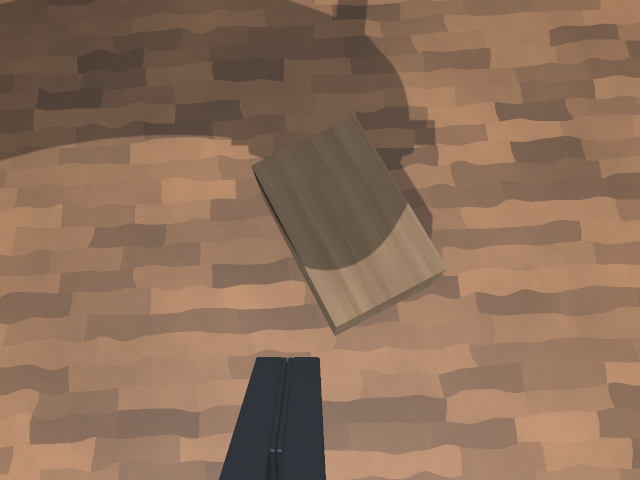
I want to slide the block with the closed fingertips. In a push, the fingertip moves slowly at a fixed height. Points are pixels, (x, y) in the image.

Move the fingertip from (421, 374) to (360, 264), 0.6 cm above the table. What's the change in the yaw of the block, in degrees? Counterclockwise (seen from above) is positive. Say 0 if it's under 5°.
0
